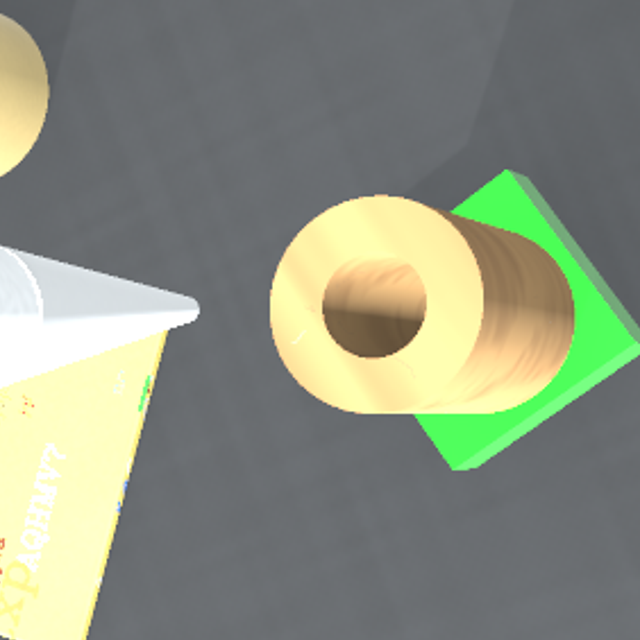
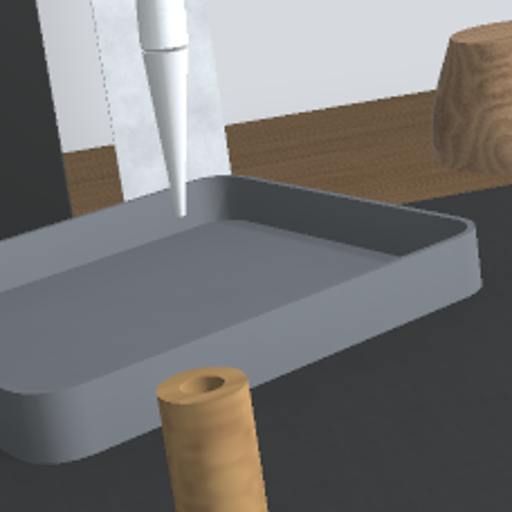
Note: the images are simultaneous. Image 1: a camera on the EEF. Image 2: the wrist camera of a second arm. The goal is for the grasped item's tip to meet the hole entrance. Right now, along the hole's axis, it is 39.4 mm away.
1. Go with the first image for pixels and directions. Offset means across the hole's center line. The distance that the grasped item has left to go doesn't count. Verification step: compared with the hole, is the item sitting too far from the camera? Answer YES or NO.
YES
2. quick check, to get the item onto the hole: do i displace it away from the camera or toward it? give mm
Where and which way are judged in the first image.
toward the camera, 2.2 mm
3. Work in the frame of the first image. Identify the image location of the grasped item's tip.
[187, 309]
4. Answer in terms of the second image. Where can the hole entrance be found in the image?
[202, 384]
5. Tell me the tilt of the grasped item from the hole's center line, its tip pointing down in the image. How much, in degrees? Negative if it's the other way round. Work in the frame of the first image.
-3
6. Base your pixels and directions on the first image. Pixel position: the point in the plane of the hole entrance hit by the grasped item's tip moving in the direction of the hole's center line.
[347, 327]
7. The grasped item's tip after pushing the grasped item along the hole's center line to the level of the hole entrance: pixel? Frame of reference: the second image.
[207, 389]
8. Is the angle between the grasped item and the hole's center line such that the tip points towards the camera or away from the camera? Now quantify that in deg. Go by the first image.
away, 1 degree
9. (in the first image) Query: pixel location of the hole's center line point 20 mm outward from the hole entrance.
[302, 294]
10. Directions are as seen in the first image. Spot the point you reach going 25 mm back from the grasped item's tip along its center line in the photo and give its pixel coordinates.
[48, 314]
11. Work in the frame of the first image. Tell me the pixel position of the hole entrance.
[373, 305]
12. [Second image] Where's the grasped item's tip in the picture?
[180, 215]
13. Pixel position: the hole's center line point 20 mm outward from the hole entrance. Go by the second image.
[188, 298]
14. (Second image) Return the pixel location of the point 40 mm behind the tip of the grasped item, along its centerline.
[162, 28]
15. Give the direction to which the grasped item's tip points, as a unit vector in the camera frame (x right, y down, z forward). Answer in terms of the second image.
[0.09, 0.97, 0.22]
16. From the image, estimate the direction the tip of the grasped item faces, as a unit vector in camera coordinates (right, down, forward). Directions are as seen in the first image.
[0.50, -0.11, 0.86]
